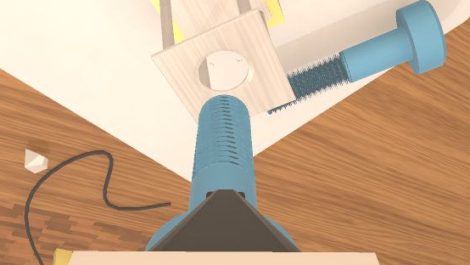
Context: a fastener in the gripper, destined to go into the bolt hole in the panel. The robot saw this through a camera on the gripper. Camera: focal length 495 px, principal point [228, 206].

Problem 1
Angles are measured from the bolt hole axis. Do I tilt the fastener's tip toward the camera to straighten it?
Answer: Yes.
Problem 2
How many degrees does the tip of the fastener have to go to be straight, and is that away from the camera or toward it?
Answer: 21°, toward the camera
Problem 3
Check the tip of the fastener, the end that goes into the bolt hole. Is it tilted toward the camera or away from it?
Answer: Away from it
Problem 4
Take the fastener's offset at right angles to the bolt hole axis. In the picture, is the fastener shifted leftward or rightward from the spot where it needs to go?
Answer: It's shifted leftward.
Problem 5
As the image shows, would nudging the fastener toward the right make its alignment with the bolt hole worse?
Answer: No
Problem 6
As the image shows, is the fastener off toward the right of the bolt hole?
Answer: No
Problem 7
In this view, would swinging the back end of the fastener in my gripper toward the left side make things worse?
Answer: Yes
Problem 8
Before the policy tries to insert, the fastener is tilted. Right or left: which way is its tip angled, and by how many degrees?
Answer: Right, 4 degrees
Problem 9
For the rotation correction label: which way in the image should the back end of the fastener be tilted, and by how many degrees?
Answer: Right, 4°
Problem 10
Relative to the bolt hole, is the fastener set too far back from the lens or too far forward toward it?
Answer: Too far back from the lens, 1.0 mm.
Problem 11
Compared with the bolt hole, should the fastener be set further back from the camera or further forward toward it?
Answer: Further forward
